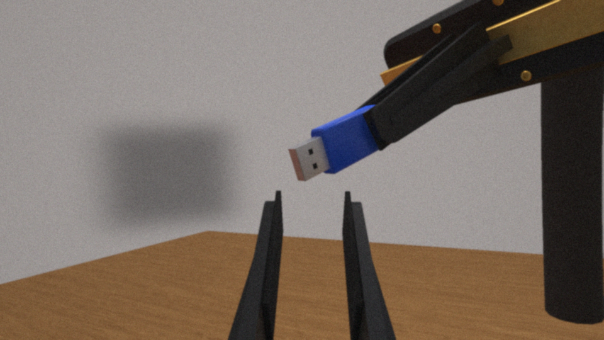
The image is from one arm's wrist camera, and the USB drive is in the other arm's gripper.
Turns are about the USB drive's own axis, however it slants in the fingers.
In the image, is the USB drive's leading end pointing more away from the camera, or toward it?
toward
